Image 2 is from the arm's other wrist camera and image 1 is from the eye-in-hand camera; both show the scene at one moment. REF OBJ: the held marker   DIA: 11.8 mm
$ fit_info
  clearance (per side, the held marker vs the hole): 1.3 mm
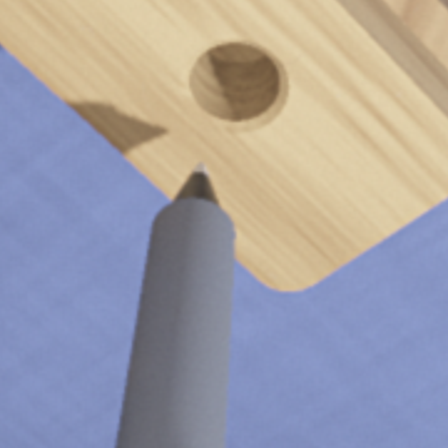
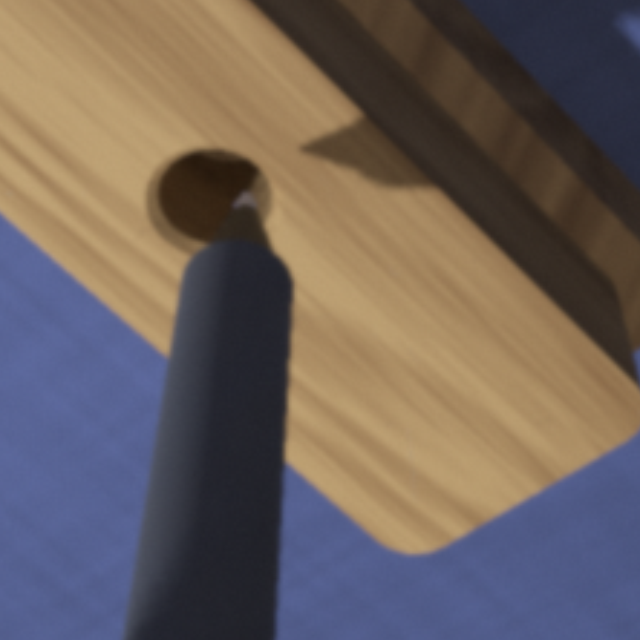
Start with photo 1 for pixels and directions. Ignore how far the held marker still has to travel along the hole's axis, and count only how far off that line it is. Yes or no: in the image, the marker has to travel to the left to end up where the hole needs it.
No
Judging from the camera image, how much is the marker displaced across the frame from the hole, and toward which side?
4.2 mm toward the left
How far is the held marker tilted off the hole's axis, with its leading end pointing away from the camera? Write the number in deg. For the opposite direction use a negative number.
0
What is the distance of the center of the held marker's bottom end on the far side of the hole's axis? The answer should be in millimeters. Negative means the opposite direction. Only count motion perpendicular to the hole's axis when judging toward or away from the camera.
+8.3
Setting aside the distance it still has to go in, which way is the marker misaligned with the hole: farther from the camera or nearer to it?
Farther
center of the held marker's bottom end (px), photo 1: [200, 165]
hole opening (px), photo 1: [234, 87]
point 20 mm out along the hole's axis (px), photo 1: [229, 160]
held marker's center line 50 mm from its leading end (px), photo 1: [172, 426]
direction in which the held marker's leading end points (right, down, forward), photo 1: [0.06, -0.44, 0.90]
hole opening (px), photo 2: [214, 203]
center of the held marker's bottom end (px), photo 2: [247, 196]
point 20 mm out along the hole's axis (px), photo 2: [198, 308]
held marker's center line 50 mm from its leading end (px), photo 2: [210, 541]
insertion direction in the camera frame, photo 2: [0.07, -0.44, 0.90]
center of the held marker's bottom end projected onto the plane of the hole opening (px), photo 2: [252, 149]
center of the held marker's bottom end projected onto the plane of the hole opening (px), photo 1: [204, 130]
